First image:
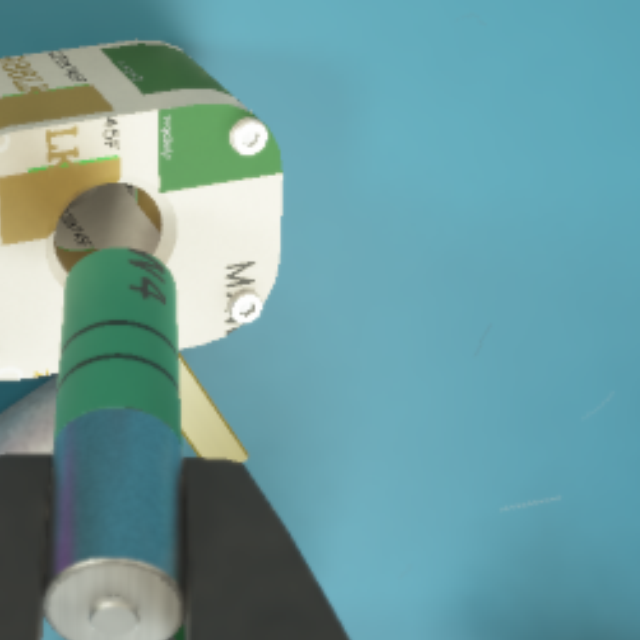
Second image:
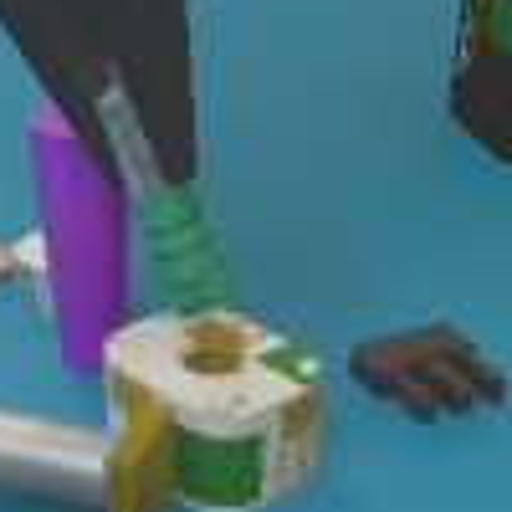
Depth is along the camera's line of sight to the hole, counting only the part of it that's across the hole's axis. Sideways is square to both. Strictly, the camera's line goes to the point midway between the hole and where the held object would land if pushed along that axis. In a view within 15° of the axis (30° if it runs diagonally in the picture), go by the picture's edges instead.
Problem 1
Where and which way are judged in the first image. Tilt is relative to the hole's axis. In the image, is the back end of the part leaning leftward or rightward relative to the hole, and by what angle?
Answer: Leftward, 21°

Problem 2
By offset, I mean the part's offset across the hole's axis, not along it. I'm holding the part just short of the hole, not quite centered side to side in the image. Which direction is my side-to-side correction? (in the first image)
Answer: Rightward.

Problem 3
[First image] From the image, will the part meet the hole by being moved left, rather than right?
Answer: No

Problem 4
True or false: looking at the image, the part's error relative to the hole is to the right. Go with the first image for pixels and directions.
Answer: False
